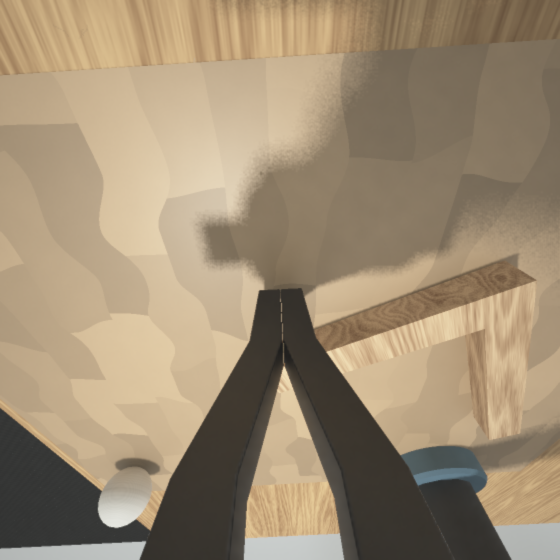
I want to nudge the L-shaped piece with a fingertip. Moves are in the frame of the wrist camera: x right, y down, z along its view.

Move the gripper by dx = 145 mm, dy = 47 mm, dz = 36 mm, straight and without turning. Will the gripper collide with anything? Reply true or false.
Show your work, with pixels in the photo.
Path of the gripper's tip: (281, 302) to (518, 374)
Height above the table: 10 mm to 10 mm
After 31 mm, a finger hits the L-shaped piece at (361, 340).
Answer: true

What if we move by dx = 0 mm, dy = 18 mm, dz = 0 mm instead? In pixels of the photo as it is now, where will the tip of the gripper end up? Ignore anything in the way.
(281, 341)

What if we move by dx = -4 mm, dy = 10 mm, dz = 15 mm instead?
(272, 319)

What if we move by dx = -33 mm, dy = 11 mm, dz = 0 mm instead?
(208, 326)

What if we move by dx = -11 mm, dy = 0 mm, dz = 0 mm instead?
(256, 302)
